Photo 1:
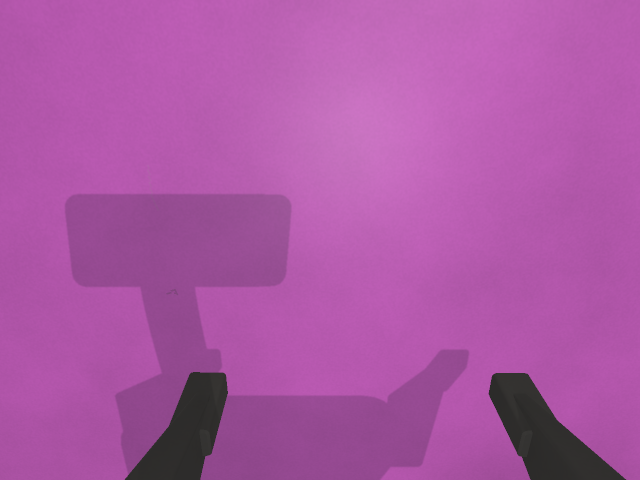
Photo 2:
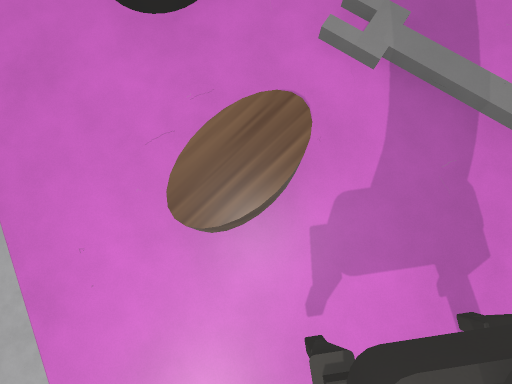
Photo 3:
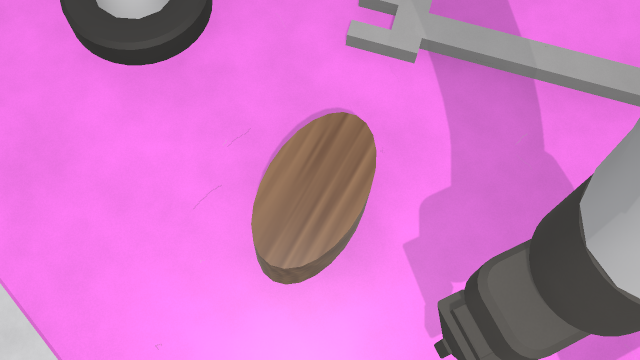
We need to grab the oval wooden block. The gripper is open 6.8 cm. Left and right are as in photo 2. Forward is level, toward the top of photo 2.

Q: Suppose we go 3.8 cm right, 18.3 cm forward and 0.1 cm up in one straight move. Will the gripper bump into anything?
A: No
